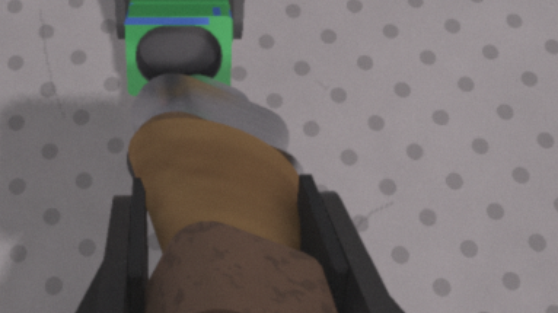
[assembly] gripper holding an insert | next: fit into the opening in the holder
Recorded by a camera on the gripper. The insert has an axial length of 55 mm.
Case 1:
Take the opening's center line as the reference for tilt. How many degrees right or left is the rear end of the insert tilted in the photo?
2° right.
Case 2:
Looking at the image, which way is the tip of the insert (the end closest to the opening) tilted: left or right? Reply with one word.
left
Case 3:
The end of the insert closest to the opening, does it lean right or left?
It leans left.
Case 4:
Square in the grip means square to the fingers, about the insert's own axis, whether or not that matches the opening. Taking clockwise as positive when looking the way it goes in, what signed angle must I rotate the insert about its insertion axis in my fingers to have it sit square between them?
-25°
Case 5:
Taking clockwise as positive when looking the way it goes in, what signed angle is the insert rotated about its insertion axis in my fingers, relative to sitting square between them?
25°
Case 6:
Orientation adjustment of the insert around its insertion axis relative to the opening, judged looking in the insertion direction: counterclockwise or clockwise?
counterclockwise
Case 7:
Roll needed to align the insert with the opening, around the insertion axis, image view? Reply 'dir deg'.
ccw 25
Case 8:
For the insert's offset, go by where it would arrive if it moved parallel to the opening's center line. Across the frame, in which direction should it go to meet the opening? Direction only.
left
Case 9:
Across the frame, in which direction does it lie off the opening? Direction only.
right
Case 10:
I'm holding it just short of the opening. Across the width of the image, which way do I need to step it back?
To the left.
